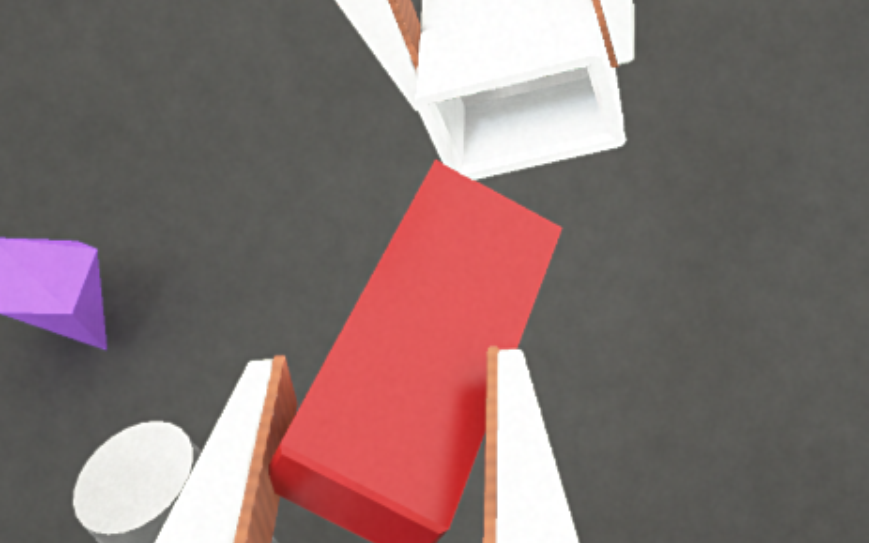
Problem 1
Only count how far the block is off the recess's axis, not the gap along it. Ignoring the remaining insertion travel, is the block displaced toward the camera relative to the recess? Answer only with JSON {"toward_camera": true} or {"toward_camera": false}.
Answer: {"toward_camera": true}

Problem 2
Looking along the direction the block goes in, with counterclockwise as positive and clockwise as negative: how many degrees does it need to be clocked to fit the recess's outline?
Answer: 40°

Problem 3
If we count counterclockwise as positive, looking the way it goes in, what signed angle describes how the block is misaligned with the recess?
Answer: -40°

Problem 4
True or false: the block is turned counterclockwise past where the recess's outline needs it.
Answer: False

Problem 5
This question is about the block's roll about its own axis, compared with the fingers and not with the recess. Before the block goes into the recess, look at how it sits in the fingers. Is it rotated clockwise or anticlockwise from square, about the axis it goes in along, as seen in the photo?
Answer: It's rotated clockwise from square.

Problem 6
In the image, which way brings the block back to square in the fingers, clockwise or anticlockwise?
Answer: anticlockwise

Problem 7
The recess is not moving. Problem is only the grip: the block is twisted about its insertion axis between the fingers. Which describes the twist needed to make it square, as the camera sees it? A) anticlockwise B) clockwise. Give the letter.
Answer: A

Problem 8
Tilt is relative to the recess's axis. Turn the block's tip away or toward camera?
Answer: toward

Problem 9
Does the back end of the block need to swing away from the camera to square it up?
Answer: Yes

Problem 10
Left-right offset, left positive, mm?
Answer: 5.1 mm

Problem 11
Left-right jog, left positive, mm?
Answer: -5.1 mm

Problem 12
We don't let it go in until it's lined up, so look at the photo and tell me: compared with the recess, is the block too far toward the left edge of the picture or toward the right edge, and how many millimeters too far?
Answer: Toward the left edge, 5.1 mm

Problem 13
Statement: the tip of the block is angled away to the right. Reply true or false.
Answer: true

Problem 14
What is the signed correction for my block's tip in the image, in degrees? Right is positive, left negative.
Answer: -18°
